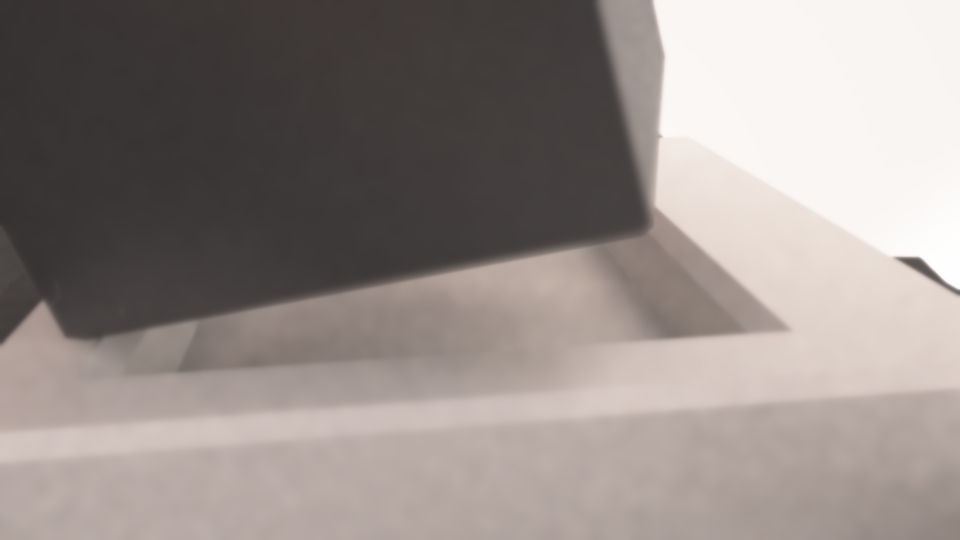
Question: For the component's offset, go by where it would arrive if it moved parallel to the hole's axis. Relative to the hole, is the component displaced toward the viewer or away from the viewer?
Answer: Toward the viewer
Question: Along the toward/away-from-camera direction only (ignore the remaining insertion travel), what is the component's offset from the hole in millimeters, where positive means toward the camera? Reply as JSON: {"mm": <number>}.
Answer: {"mm": 8.1}
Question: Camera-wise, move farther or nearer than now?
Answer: Farther
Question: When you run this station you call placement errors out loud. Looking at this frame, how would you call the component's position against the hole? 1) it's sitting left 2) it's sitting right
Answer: 1
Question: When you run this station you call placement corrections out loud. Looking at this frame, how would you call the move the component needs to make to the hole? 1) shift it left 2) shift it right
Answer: 2
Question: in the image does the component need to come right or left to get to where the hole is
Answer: right
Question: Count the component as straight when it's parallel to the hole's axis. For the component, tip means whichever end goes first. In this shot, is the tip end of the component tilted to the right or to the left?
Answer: It's tilted to the right.
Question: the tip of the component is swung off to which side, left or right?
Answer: right
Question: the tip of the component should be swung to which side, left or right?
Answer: left
